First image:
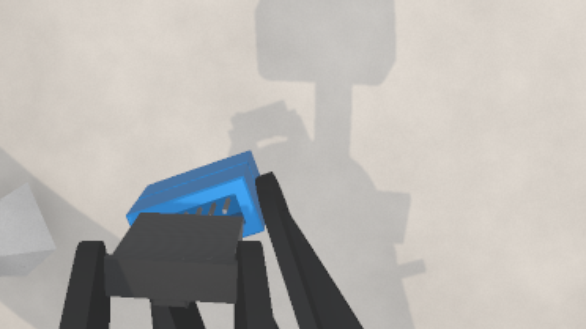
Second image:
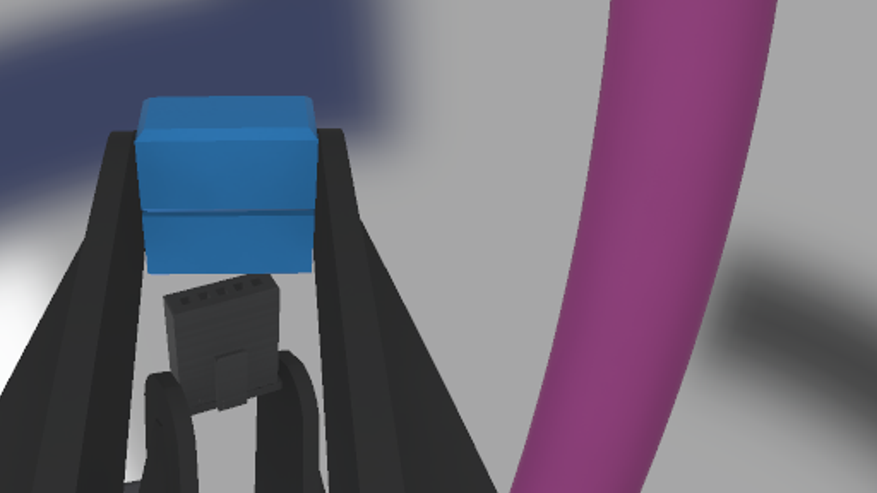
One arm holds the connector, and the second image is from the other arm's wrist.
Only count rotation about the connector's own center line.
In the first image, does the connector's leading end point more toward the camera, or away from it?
away
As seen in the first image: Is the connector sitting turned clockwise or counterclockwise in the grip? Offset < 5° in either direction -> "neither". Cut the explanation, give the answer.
neither
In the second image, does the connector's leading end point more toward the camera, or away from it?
toward
